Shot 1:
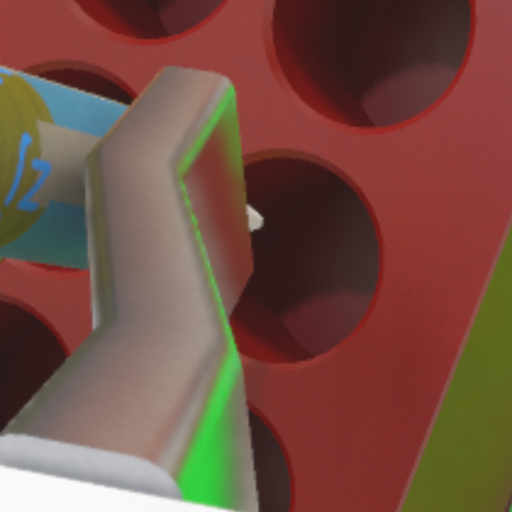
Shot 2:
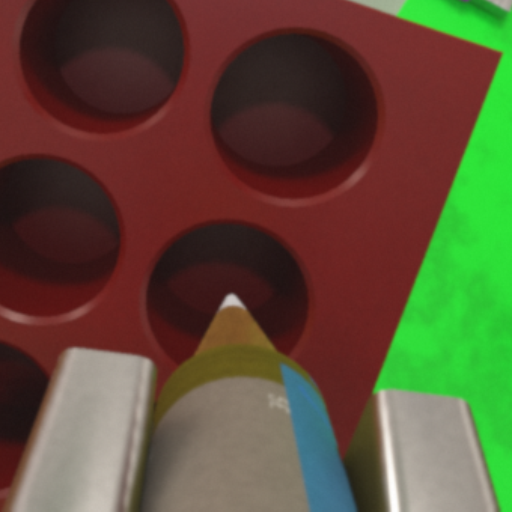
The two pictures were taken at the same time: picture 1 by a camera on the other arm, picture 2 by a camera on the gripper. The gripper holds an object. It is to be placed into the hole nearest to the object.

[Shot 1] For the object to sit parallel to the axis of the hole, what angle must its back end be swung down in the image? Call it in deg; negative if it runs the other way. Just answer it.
0
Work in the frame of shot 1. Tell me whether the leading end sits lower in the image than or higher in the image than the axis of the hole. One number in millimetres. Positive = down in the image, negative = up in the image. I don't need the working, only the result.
-3.8
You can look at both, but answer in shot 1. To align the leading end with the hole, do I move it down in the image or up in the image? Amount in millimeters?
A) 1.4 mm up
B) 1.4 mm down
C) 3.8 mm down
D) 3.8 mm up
C
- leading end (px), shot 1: [255, 221]
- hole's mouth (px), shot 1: [278, 260]
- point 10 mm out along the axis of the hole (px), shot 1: [247, 254]
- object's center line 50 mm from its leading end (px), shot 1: [58, 176]
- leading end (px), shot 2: [231, 300]
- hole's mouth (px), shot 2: [226, 305]
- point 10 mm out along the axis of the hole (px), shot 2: [228, 329]
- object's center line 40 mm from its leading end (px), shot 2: [242, 448]
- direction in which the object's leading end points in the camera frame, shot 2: [0.06, -0.10, 0.99]
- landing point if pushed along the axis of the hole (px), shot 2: [230, 280]
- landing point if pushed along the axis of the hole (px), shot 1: [283, 228]
